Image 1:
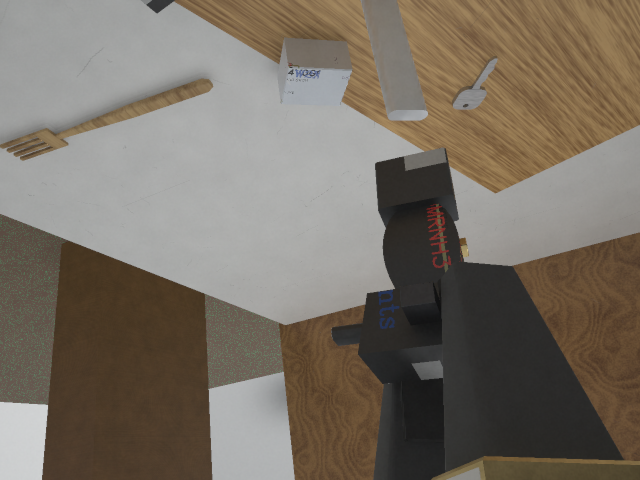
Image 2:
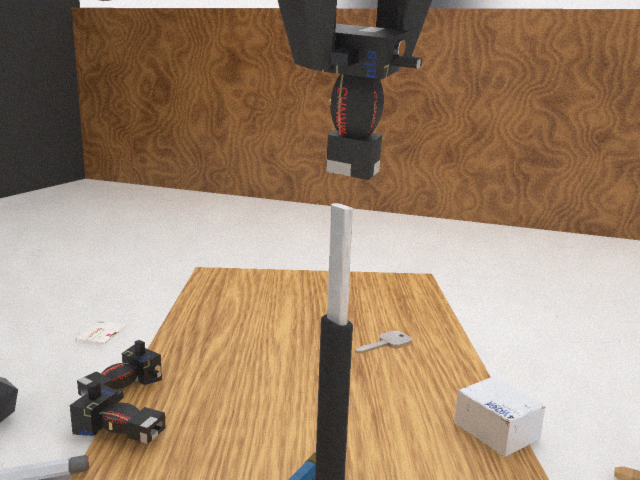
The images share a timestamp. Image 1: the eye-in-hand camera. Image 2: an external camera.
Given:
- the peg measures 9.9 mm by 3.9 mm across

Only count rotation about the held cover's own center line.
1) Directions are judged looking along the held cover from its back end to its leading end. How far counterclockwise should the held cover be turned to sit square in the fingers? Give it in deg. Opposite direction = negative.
-28.5
